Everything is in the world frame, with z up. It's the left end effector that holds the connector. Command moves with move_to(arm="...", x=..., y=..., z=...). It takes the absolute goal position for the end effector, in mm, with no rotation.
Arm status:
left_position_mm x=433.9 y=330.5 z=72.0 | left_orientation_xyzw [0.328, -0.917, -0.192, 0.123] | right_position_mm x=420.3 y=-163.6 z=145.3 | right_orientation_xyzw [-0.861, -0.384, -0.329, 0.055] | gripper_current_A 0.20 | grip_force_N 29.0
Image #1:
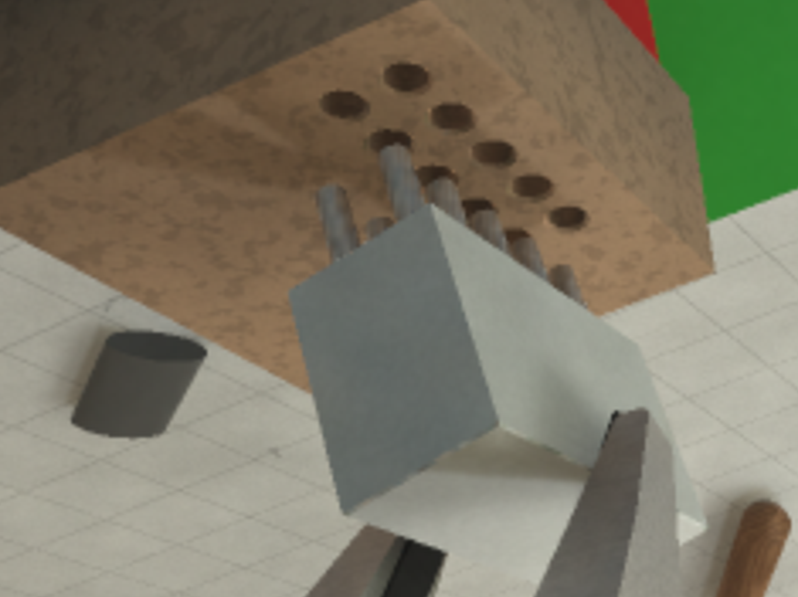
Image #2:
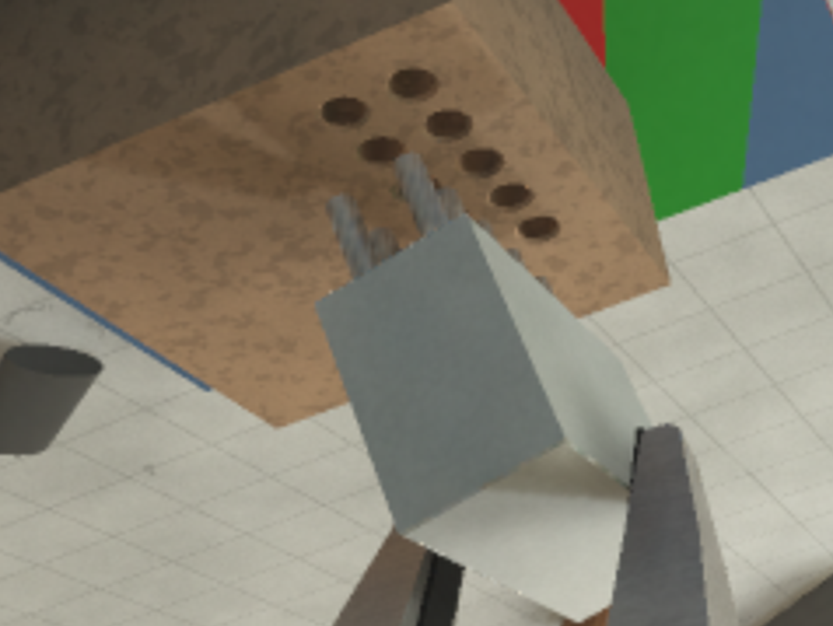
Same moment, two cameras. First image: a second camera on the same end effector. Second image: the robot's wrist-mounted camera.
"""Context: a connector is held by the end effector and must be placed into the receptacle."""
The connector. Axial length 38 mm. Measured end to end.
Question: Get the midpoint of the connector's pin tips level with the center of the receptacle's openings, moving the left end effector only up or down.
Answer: move_to(arm="left", x=433.9, y=330.5, z=62.9)
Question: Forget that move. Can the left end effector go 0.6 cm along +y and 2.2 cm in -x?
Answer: move_to(arm="left", x=411.9, y=336.5, z=72.0)
